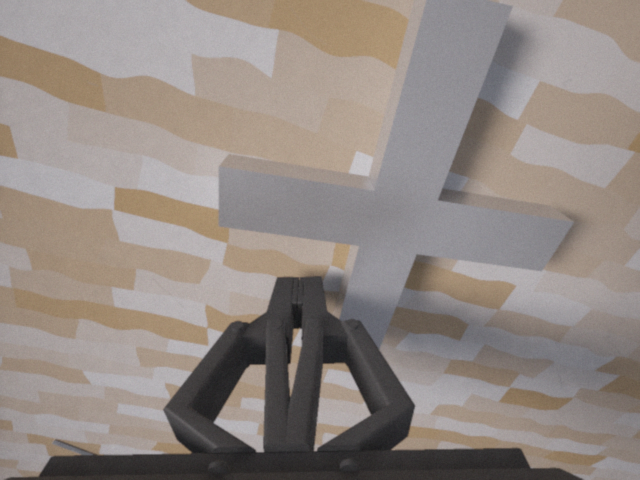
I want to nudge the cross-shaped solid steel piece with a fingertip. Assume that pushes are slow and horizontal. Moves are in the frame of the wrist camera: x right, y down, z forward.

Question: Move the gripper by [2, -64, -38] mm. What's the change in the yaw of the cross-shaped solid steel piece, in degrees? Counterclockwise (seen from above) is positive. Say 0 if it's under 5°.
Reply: -32

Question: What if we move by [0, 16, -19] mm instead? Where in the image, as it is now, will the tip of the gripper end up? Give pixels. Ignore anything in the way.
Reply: [297, 333]

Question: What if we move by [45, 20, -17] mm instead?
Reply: [398, 339]

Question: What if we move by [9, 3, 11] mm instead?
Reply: [317, 291]
